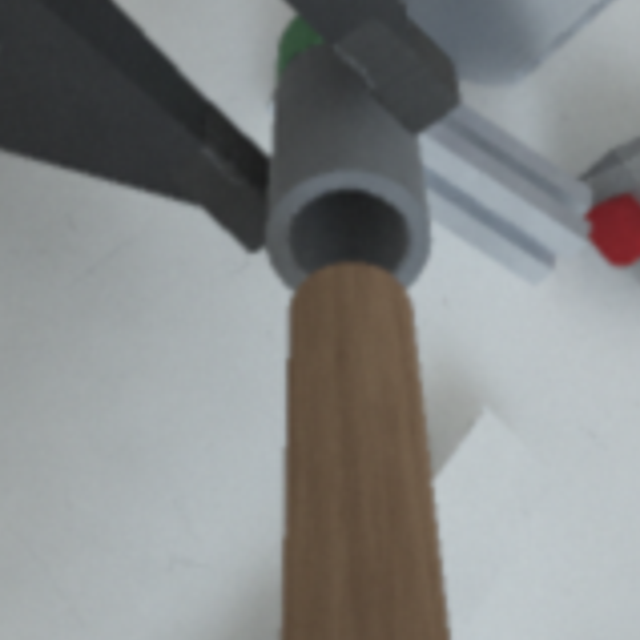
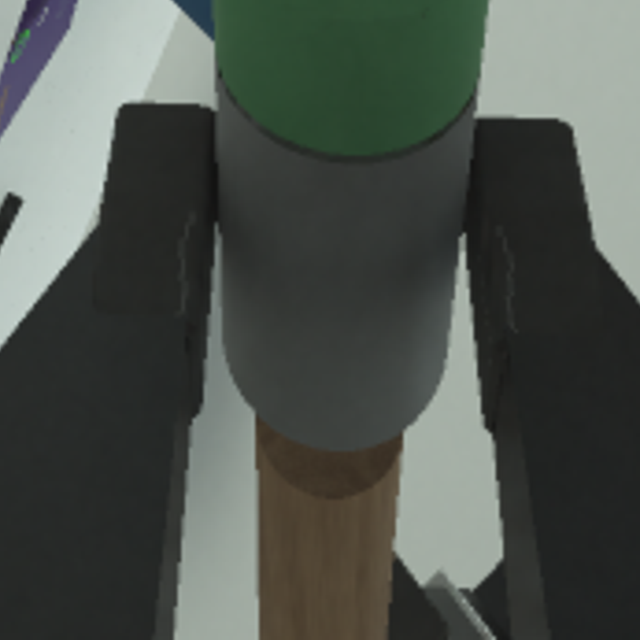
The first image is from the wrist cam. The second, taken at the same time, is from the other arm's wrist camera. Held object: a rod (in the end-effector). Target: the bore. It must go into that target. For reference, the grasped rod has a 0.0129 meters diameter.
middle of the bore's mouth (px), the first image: (348, 242)
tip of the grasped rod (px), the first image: (350, 315)
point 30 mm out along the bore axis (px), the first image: (354, 429)
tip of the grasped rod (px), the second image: (329, 413)
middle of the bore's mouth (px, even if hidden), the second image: (334, 324)
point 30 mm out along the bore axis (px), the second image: (325, 516)
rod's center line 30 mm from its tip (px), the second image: (323, 583)
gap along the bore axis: 13.0 mm
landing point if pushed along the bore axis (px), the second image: (333, 324)
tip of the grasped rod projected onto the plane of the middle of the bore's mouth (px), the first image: (348, 243)
